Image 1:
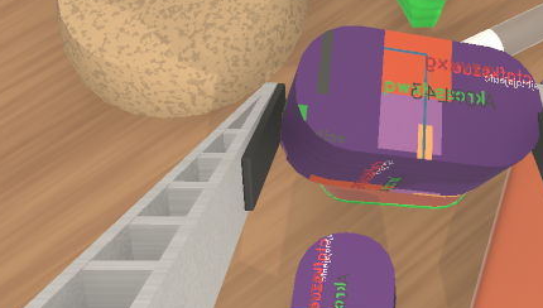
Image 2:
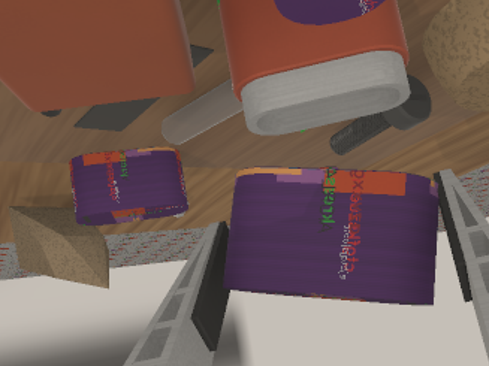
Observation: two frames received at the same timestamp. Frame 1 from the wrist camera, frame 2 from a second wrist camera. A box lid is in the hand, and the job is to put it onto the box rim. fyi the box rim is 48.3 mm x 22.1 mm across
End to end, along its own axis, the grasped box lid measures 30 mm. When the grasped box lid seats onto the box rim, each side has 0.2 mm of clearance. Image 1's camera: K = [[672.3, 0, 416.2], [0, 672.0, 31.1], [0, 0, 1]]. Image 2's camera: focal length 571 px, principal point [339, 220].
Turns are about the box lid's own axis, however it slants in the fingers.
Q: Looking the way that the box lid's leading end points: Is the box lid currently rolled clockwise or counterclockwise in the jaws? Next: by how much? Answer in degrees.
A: Clockwise, 2°
